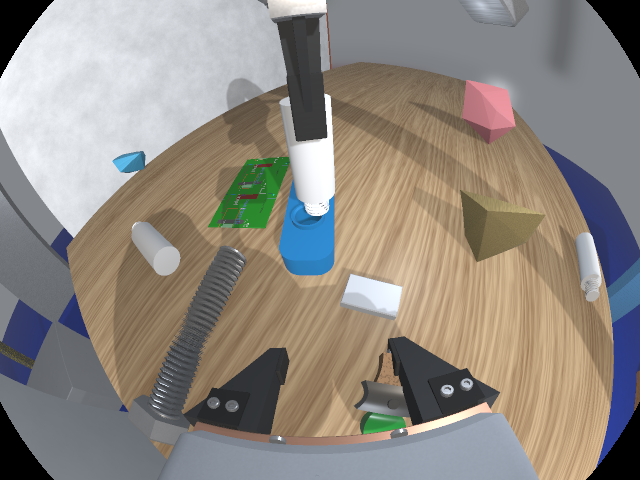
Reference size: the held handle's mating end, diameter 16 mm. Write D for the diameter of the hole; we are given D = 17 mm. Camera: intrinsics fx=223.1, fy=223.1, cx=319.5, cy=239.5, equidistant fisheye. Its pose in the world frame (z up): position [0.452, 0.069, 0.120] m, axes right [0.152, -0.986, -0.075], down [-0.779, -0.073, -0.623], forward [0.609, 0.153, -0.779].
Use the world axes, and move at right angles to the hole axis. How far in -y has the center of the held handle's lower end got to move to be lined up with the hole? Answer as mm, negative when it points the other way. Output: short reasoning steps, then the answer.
Move right ≈ -6.7 mm, along [0.27, -0.96, 0.00]
Move away from the camera ≈ -3.9 mm, along [0.96, 0.27, 0.00]
y: -6.7 × -0.96 + -3.9 × 0.27 = 5.4 mm
Answer: -5.4
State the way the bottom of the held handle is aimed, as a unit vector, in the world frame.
[0.00, 0.00, -1.00]
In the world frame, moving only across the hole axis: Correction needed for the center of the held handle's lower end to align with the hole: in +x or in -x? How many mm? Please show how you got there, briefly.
Move right ≈ -6.7 mm, along [0.27, -0.96, 0.00]
Move away from the camera ≈ -3.9 mm, along [0.96, 0.27, 0.00]
x: -6.7 × 0.27 + -3.9 × 0.96 = -5.6 mm
Answer: -x, 5.6 mm
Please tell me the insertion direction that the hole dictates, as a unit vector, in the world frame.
[0.00, 0.00, -1.00]
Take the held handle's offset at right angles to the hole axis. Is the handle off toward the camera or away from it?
away
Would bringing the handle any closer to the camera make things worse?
No
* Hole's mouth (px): [307, 214]
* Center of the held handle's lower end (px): [317, 208]
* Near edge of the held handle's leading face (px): [318, 216]
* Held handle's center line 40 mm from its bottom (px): [311, 155]
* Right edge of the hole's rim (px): [320, 212]
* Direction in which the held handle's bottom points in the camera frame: [0.07, 0.63, 0.78]
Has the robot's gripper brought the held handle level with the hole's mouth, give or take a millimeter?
Yes
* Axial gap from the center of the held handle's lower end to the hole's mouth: 0.2 mm
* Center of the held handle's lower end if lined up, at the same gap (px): [307, 213]
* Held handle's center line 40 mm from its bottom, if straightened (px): [311, 155]
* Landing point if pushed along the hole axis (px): [317, 208]
